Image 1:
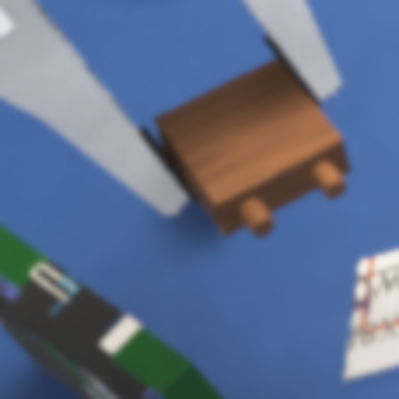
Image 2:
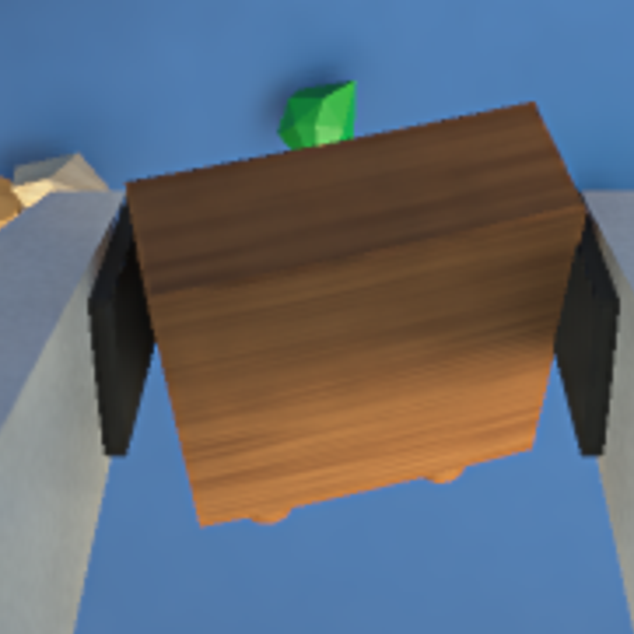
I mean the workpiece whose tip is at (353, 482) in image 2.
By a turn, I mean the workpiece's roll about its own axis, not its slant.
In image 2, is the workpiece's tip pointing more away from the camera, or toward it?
Away
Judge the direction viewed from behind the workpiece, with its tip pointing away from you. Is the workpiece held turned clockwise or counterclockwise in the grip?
Counterclockwise
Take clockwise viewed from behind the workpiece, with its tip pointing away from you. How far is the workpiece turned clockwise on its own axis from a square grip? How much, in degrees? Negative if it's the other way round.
-15
